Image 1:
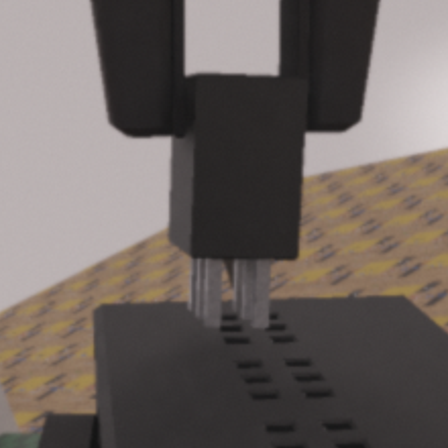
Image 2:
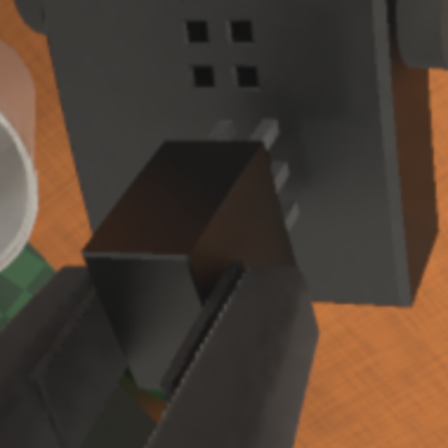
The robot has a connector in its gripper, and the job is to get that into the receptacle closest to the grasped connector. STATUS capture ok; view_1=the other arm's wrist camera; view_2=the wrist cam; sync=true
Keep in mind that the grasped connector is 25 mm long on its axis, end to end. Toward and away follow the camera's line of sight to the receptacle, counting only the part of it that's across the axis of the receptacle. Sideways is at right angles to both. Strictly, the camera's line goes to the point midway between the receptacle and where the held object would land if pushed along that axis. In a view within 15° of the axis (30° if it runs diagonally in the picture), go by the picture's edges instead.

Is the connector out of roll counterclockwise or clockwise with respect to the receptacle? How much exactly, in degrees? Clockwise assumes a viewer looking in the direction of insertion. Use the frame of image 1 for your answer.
counterclockwise, 3°

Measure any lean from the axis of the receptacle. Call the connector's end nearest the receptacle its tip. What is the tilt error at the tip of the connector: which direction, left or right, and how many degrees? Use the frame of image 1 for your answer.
Left, 2°

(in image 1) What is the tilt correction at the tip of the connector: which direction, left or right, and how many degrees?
Right, 2°

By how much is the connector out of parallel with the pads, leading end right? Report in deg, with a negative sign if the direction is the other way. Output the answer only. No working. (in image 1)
-3

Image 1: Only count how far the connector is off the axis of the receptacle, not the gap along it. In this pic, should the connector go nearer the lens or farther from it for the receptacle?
Farther

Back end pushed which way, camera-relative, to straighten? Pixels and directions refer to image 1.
Toward the camera.

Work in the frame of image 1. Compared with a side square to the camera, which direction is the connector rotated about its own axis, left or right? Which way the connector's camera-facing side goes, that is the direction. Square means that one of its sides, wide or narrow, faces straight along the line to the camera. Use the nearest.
right
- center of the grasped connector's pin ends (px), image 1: (226, 318)
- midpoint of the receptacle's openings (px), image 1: (254, 327)
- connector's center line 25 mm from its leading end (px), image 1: (236, 81)
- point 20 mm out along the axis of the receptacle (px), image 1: (255, 149)
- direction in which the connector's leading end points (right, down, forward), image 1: [-0.03, 0.98, 0.21]
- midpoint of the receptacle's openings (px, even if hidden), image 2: (242, 194)
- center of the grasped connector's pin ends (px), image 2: (259, 167)
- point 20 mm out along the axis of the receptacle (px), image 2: (174, 300)
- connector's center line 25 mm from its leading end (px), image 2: (161, 325)
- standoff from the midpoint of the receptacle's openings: 2.5 mm
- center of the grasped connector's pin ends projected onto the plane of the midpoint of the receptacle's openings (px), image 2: (267, 156)
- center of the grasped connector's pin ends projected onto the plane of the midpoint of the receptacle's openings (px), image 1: (226, 340)
